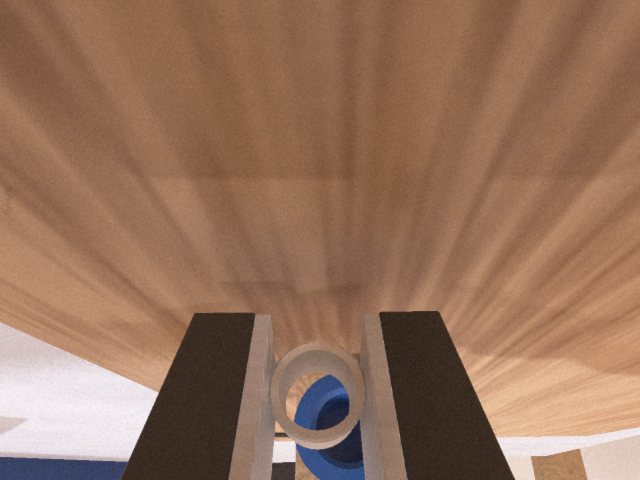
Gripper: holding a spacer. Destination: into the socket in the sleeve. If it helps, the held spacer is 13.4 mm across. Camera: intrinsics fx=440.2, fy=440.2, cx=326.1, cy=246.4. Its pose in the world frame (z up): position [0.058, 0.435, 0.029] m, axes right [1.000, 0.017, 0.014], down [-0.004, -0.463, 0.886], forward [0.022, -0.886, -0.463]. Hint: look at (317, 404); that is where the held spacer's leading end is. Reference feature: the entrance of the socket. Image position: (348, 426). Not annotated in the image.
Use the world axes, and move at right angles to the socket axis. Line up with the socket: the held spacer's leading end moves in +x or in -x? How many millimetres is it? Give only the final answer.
7 mm +x
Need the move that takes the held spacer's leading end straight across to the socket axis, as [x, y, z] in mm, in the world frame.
[7.3, 0.0, -0.1]
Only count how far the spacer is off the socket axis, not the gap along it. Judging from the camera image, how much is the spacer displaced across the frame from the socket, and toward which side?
7 mm toward the left
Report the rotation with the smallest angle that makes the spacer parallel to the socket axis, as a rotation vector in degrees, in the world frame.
[0, 0, 0]
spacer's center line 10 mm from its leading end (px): (317, 394)
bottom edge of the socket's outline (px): (349, 462)
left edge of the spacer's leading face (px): (276, 404)
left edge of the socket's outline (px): (315, 426)
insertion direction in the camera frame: [-0.02, 0.46, 0.89]
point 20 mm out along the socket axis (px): (354, 416)
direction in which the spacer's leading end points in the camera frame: [-0.02, 0.46, 0.89]
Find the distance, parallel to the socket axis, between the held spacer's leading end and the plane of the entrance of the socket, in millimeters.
Hard to tell from nearly end-on: roughly 34 to 47 mm. A look from the side would settle it.
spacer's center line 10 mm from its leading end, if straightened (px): (317, 394)
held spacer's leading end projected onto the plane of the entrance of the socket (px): (317, 427)
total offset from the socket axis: 7 mm
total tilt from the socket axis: 0°
